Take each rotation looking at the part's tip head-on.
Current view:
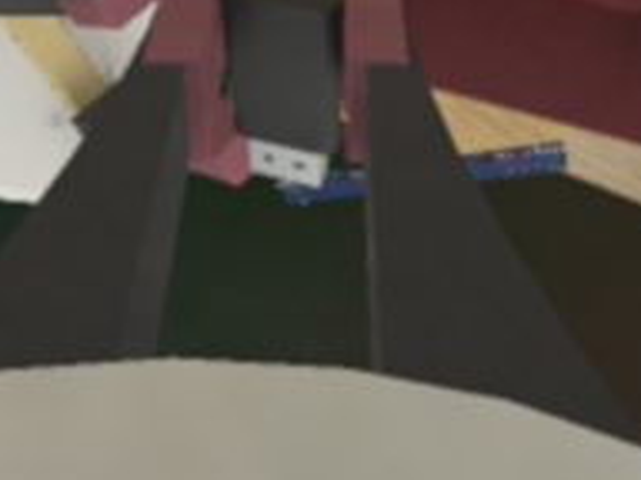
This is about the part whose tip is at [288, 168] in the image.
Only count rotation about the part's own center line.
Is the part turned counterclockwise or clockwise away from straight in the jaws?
counterclockwise
